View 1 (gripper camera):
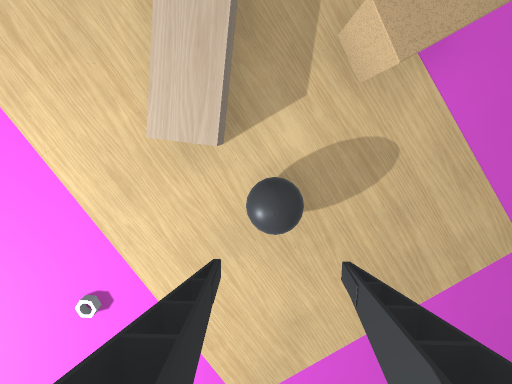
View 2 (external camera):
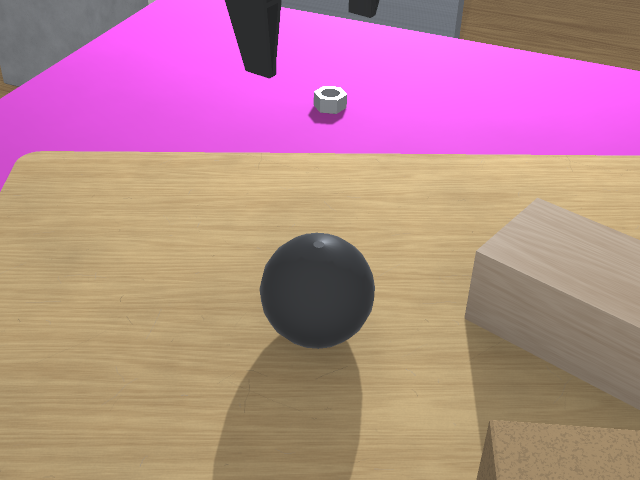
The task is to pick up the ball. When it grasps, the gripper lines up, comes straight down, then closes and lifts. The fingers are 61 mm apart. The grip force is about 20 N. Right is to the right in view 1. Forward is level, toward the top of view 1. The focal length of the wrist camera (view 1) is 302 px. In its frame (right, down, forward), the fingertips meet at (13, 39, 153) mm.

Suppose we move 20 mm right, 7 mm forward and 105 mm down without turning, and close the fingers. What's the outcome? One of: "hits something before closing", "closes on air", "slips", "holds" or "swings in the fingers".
hits something before closing
